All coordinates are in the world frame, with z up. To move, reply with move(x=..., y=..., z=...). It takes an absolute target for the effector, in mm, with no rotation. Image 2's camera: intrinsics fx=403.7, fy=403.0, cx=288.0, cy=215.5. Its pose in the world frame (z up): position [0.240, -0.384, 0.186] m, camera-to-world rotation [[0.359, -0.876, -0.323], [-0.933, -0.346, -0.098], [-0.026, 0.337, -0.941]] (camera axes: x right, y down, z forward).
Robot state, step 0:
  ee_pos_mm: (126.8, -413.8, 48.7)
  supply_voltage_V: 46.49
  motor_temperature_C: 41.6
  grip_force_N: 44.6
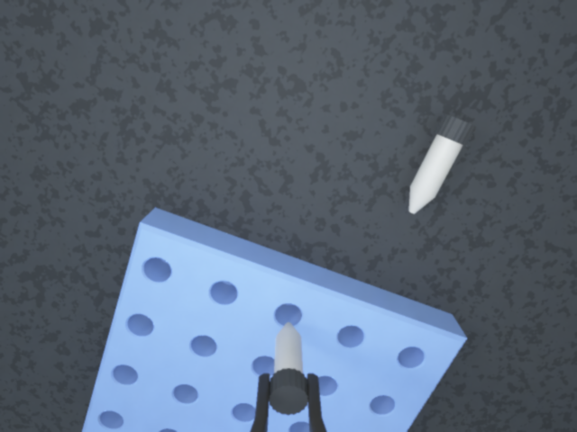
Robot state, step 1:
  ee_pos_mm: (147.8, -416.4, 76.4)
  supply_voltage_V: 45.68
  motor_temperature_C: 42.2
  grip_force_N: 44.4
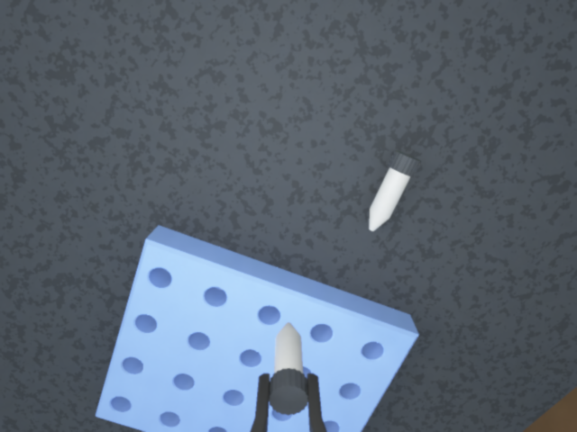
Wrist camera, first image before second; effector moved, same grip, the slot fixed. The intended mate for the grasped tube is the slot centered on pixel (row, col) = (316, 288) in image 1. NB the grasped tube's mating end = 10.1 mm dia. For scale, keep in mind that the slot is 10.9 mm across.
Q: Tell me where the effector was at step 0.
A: (126.8, -413.8, 48.7)
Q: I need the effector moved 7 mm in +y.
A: move(x=147.8, y=-409.4, z=76.4)
